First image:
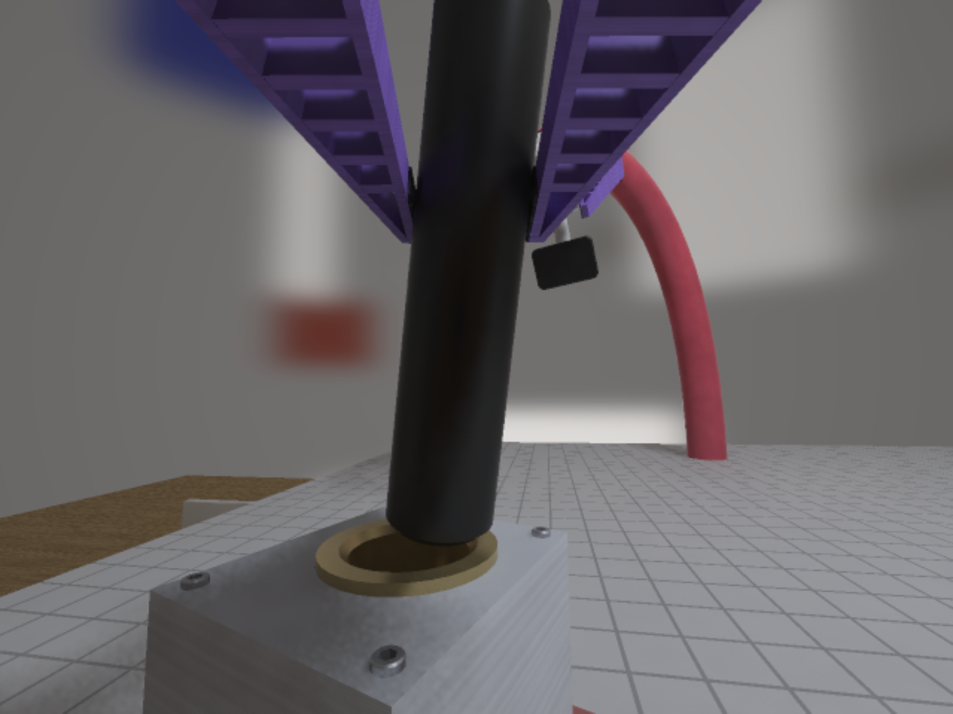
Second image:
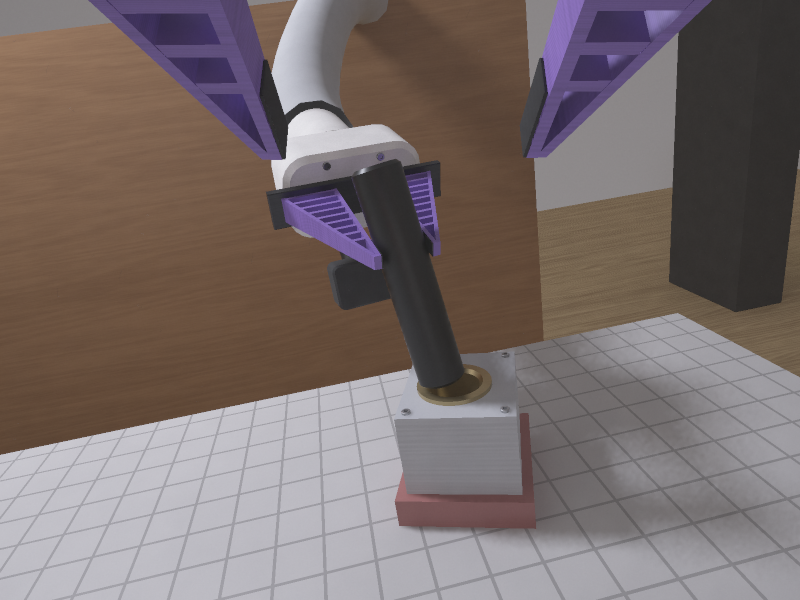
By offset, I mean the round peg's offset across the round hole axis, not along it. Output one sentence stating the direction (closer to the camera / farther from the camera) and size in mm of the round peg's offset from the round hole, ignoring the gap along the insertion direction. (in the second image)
The round peg is 3.7 mm closer to the camera.
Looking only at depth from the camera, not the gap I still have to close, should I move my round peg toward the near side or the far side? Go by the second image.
Toward the far side.
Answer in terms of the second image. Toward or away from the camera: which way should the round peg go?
Away from the camera
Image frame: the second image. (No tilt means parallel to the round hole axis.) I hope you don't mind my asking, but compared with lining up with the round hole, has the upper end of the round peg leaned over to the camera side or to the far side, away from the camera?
Far side
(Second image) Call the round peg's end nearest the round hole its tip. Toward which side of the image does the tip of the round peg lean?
Right
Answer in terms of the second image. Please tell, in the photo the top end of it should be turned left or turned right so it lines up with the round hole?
right
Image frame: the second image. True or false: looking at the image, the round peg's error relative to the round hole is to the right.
False
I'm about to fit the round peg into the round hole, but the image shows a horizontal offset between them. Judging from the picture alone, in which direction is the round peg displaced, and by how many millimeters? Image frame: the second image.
Left, 6.0 mm.
